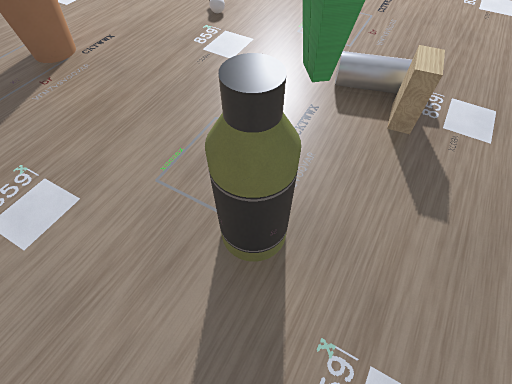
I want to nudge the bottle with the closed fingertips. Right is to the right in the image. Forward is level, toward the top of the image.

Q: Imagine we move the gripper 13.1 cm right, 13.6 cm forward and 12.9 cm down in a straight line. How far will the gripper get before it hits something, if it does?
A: About 16.9 cm
